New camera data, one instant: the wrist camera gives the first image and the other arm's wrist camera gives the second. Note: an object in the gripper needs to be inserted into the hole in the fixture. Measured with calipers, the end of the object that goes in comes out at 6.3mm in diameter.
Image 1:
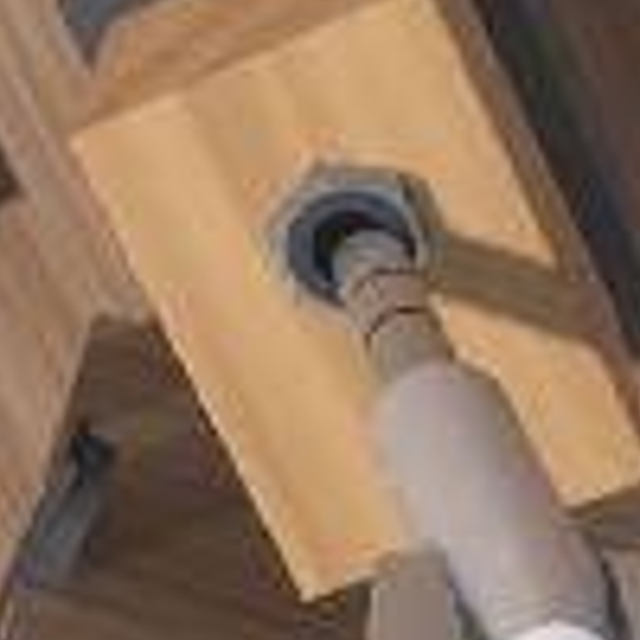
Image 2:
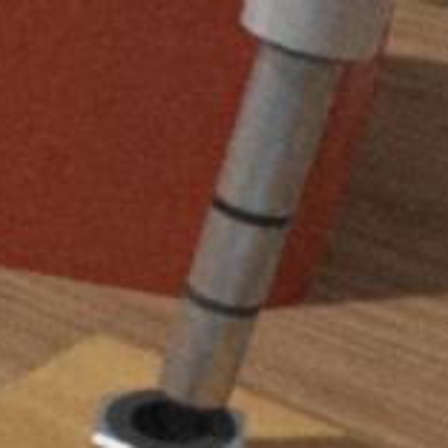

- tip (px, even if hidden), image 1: [368, 260]
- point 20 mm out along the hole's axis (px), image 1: [349, 347]
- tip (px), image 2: [190, 399]
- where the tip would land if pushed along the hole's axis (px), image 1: [368, 251]
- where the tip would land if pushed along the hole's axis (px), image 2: [187, 420]
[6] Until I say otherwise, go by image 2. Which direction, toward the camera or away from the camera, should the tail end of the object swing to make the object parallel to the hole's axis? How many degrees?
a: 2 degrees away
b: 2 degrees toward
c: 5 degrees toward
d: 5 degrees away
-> c
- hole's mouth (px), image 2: [170, 422]
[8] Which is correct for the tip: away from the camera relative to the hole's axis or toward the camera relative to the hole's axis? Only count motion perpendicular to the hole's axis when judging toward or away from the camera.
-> away
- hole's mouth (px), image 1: [350, 249]
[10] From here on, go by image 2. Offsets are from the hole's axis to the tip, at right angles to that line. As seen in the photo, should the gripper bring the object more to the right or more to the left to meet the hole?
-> It should bring it more to the left.
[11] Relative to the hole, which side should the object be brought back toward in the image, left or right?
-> Left
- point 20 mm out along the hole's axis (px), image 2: [204, 196]
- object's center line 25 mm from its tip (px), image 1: [428, 393]
